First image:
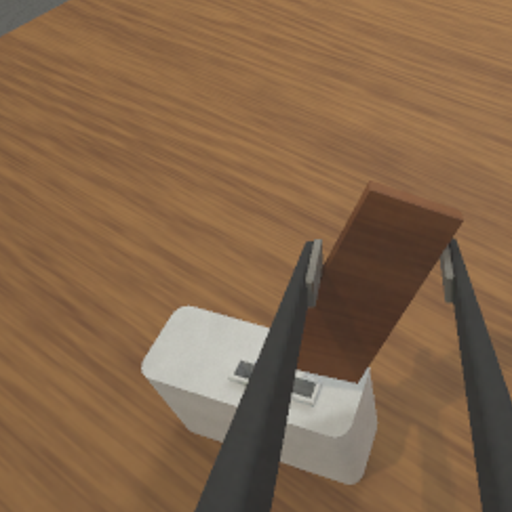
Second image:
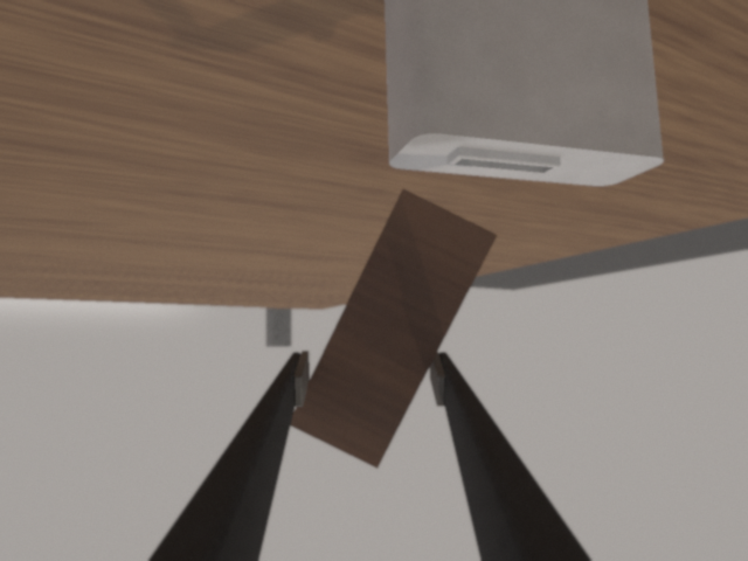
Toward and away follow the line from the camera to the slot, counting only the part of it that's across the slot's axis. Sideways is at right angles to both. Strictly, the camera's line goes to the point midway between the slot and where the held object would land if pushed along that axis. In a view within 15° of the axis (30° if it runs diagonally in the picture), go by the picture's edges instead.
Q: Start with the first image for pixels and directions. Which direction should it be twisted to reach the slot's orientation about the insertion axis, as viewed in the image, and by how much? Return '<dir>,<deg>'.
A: clockwise,17.7

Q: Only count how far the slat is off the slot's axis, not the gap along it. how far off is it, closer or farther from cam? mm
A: closer, 10.4 mm

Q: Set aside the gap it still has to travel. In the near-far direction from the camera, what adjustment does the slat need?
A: Move it farther from the camera.

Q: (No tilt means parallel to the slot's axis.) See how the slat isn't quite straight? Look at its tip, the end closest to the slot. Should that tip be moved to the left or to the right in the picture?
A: Right

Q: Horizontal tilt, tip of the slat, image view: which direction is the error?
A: Left

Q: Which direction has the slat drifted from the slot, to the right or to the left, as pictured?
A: It has drifted to the right.

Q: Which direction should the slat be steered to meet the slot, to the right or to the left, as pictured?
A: It should be steered to the left.

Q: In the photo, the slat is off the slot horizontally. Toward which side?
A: The right side
